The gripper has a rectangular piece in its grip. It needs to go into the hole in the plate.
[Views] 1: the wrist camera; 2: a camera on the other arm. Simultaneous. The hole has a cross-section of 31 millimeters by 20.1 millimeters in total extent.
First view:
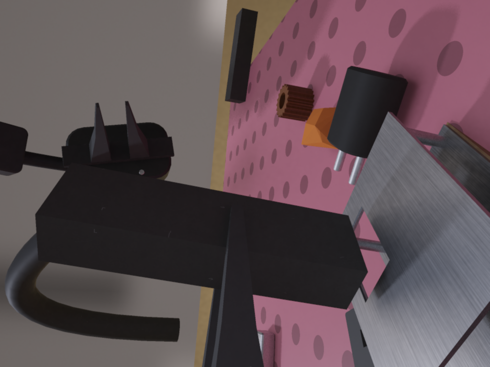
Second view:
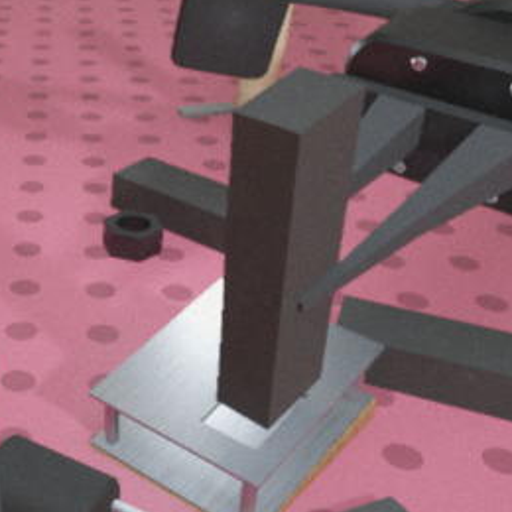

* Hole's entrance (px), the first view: (363, 251)
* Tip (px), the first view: (347, 260)
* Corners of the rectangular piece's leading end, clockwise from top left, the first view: (348, 215), (368, 271), (346, 309), (331, 250)
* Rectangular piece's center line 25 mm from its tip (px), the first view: (283, 249)
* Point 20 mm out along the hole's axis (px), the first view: (314, 243)
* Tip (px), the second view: (268, 389)
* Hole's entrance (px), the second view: (254, 407)
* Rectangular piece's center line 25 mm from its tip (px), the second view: (274, 332)
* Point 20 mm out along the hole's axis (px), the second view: (259, 362)
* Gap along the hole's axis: 6.8 mm
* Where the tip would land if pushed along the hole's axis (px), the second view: (266, 404)
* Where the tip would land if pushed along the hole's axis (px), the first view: (364, 262)

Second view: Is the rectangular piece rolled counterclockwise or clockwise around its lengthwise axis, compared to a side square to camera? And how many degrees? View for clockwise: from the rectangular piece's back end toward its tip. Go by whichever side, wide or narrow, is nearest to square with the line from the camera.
29° clockwise

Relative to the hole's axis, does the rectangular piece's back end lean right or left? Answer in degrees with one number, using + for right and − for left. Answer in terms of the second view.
-1

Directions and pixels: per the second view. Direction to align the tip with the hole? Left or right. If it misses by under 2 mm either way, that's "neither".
Left

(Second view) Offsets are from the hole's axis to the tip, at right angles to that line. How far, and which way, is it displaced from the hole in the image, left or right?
3.7 mm right

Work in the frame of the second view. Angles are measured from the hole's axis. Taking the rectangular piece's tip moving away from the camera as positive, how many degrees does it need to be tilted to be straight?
-2°

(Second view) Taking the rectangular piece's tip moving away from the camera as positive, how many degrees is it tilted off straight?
2°

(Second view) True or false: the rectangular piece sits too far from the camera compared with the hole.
True

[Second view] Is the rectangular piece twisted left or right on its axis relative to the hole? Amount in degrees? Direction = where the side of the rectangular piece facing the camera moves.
3° left

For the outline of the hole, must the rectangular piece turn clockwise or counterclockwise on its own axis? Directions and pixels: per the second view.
Counterclockwise
